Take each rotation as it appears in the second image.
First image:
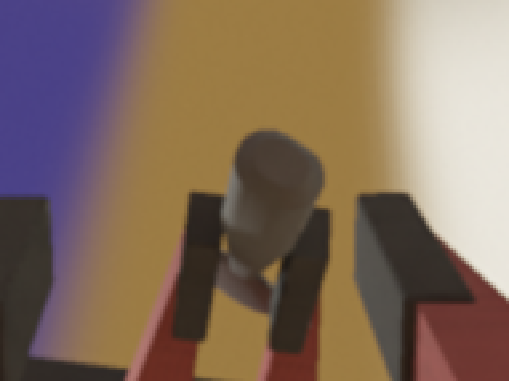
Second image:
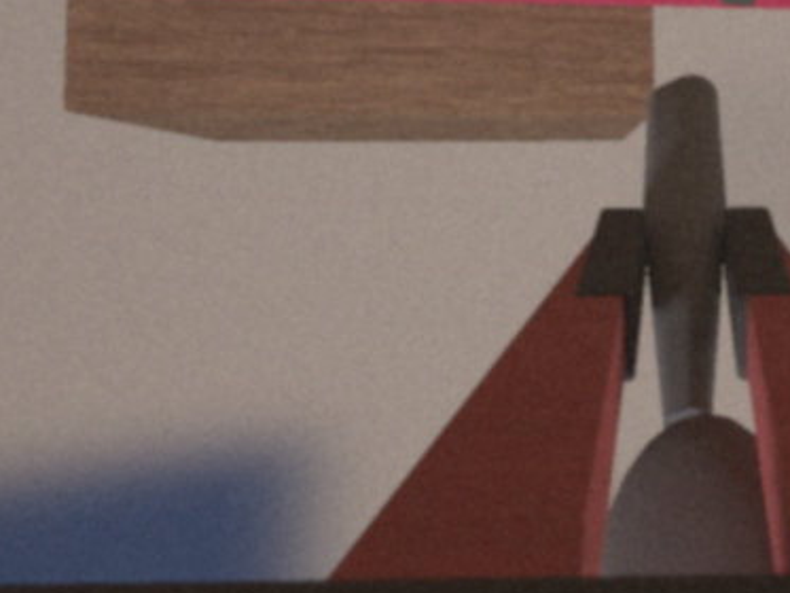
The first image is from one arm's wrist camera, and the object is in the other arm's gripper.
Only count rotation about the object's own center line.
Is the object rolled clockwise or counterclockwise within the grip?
counterclockwise

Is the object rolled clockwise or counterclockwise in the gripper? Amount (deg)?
counterclockwise, 27°
